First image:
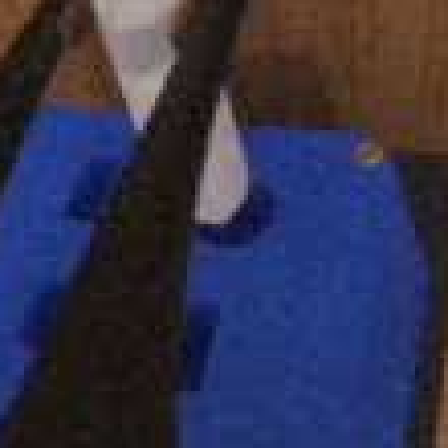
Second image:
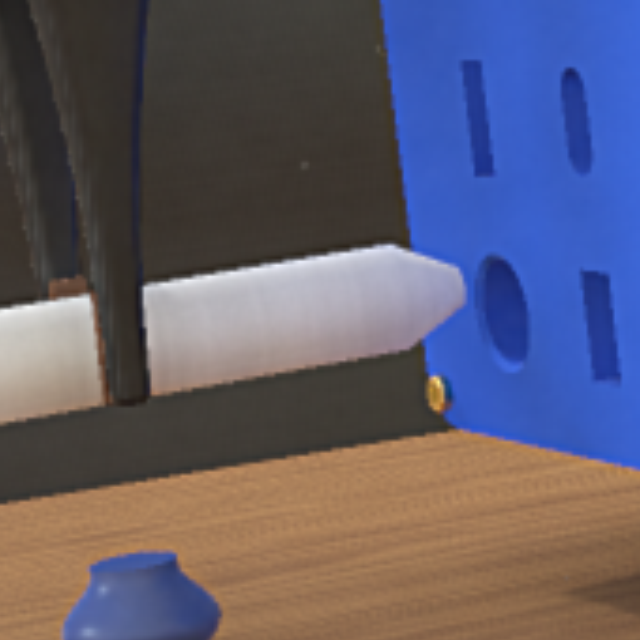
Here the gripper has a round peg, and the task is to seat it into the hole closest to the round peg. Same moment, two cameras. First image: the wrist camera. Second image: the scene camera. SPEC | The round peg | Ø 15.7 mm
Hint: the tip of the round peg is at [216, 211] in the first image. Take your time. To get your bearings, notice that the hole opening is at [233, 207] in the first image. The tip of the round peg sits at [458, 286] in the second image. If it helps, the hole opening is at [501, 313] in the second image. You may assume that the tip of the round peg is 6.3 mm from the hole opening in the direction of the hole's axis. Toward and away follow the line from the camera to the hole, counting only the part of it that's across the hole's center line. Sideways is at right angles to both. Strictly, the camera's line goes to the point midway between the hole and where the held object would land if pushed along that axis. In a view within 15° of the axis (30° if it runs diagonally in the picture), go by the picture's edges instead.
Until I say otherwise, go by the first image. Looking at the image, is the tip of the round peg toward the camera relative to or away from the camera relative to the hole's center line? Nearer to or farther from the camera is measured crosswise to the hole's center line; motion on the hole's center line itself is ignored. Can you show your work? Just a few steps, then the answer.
The first image: tip at [216, 211], hole at [233, 207]
The second image: tip at [458, 286], hole at [501, 313]
Let g be the gap along the axis, d the offset away from the first image's camera, and s the offset to the right in the first image
s ≈ -3.2 mm
In the first image it looks 0.8 mm out along the axis: 0.62 g + 0.78 d + 0.01 s = 0.8
In the second image it looks 5.5 mm out along the axis: 0.91 g - 0.23 d + 0.36 s = 5.5
Solving: g = 6.3 mm, d = -4.0 mm
Answer: toward
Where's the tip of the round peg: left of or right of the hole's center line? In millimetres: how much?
3.2 mm left
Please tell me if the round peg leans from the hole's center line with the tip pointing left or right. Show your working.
Tip at [216, 211]
50 mm back along its center line: [152, 14]
If it were straight, that would be at [111, 13]
The difference has a component of 36.0 px right
At about 6.78 px/mm, that's 36.0 / 6.78 = 5.3 mm
Its back end leans asin(5.3 / 50) = 6° that way, so its tip points left
Answer: left
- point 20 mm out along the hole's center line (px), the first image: [198, 143]
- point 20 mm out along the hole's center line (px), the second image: [379, 335]
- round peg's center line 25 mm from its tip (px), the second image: [295, 315]
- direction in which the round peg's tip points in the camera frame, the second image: [0.89, -0.17, 0.42]
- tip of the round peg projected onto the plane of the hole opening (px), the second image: [496, 279]
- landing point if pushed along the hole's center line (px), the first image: [227, 229]
